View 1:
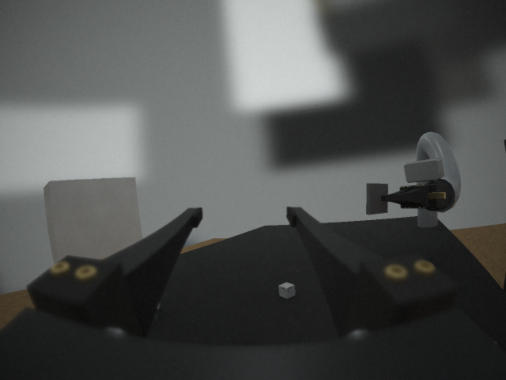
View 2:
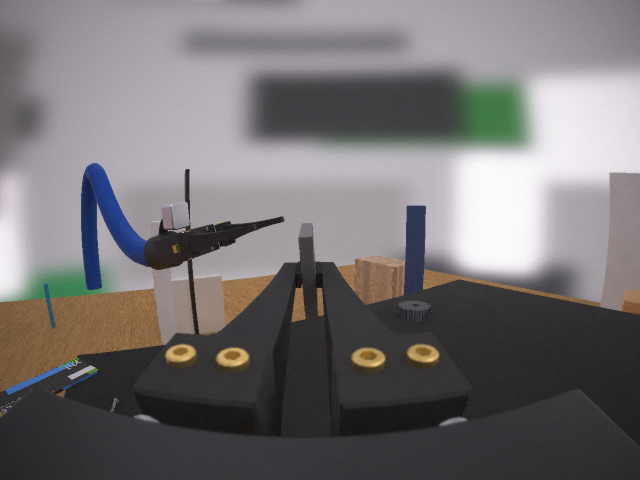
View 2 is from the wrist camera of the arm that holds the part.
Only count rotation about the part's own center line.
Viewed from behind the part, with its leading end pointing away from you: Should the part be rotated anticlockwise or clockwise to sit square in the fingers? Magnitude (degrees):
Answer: clockwise, 4°
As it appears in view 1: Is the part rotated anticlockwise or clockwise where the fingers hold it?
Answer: clockwise
